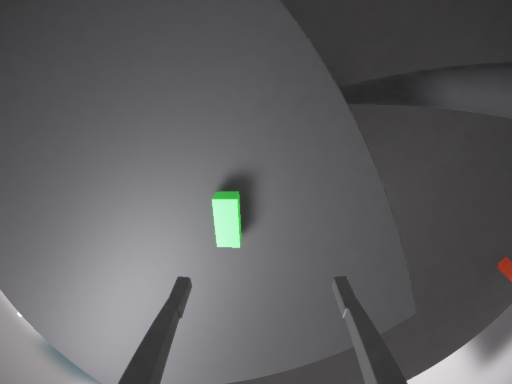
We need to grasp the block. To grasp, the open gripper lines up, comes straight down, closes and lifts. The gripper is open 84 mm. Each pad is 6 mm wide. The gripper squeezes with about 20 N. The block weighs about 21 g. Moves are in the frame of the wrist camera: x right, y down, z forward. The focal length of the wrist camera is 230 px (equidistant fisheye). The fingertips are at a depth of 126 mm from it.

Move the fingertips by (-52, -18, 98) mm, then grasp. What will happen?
It's held firmly, and lifts cleanly.

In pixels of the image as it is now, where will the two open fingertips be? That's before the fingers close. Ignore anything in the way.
(168, 226) and (249, 227)

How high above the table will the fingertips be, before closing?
10 mm
